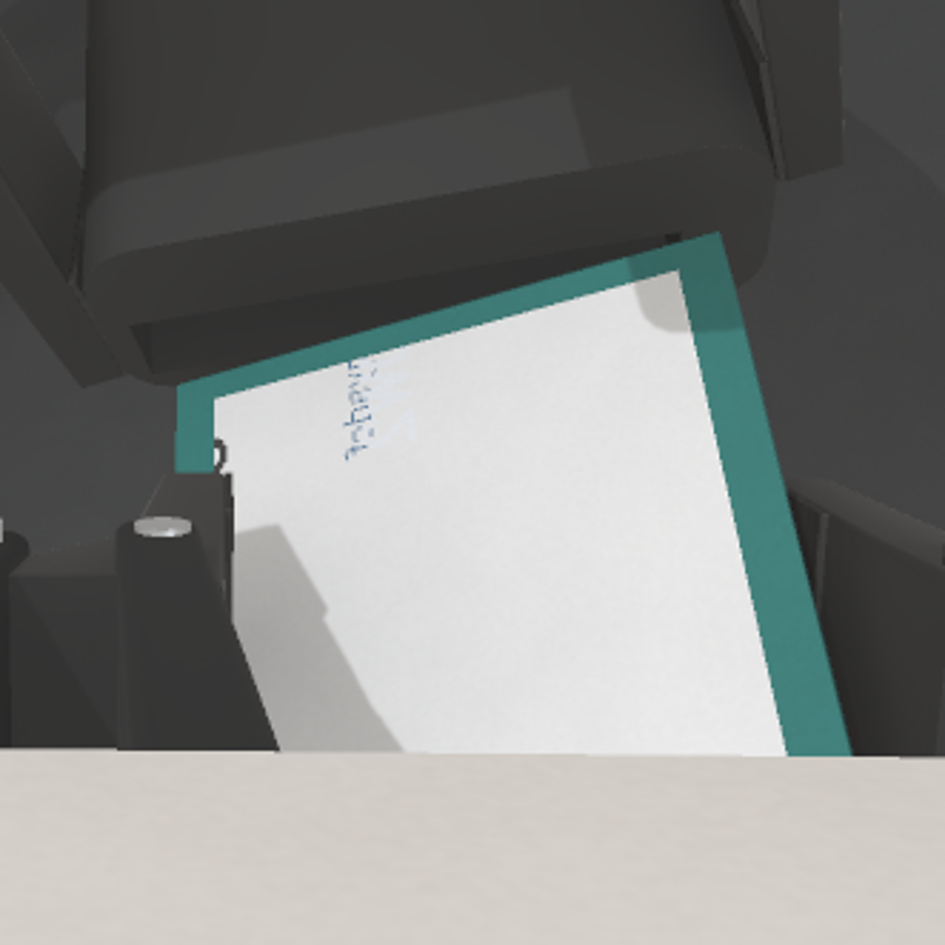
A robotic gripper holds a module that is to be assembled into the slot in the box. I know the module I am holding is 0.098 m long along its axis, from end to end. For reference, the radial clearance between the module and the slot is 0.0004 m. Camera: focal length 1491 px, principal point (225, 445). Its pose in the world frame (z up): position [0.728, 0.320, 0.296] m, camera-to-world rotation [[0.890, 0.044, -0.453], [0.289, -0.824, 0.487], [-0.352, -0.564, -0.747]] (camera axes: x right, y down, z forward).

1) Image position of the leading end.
(443, 329)
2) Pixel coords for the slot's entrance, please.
(402, 307)
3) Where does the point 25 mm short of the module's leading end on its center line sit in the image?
(461, 509)
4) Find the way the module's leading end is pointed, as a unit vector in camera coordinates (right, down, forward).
[0.01, -0.82, 0.57]
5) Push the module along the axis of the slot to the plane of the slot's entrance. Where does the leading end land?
(437, 291)
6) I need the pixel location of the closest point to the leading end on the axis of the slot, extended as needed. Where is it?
(407, 345)
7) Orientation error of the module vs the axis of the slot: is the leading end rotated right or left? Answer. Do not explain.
right
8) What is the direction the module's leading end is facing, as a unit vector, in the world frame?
[-0.29, 0.96, 0.03]
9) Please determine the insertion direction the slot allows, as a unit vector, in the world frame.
[-0.31, 0.94, 0.10]
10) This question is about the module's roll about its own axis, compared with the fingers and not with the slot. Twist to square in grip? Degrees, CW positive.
+26°
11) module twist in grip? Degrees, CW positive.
-26°
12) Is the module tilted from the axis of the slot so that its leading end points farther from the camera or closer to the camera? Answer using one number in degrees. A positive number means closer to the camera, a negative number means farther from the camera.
-4
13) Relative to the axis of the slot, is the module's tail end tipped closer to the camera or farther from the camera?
closer
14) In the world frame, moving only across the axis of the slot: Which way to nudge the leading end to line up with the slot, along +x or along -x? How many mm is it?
5 mm -x
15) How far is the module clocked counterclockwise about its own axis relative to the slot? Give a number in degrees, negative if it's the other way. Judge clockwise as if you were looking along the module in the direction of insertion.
+12
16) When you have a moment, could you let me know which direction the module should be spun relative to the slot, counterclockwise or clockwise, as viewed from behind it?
Clockwise
